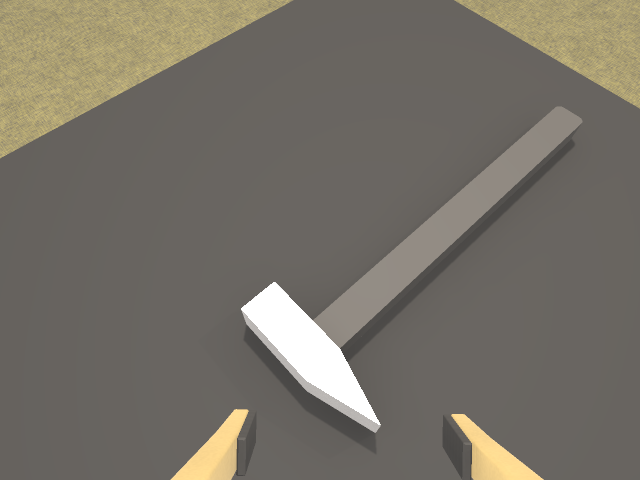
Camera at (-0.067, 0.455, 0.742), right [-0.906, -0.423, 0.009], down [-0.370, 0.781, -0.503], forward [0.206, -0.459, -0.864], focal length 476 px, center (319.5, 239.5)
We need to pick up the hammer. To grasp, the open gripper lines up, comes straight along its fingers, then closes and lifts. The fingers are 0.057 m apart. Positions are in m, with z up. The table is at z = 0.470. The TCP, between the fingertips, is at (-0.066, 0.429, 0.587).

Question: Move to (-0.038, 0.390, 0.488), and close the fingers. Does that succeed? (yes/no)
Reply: yes

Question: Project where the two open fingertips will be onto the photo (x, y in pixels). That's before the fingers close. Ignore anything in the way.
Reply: (265, 363) and (371, 365)
